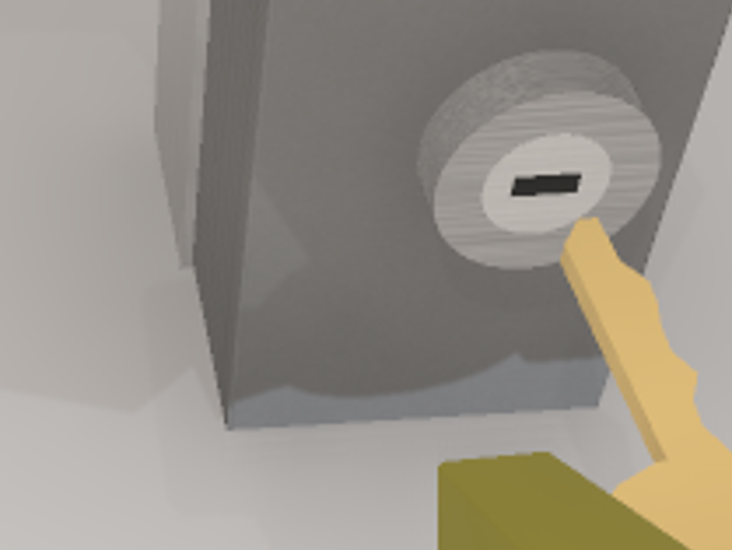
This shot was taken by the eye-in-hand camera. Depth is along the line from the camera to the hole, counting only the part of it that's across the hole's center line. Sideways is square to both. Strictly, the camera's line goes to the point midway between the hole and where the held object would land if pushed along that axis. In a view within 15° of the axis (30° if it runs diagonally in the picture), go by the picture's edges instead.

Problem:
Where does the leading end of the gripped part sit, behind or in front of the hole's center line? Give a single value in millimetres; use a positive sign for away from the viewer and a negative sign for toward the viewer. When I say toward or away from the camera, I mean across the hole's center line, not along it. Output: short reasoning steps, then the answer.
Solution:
Tip at (584, 227), hole at (545, 184)
Gap along the axis ≈ 10.0 mm
Pushed straight in, it lands at (553, 158)
Its miss has a component of 21.0 px toward the viewer
Scale that way ≈ 7.71 px/mm
Offset = 21.0 / 7.71 = 2.7 mm
=> -2.7

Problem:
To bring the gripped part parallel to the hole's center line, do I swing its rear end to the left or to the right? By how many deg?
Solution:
left, 1 degree
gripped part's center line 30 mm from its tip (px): (710, 481)
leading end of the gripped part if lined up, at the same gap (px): (576, 253)
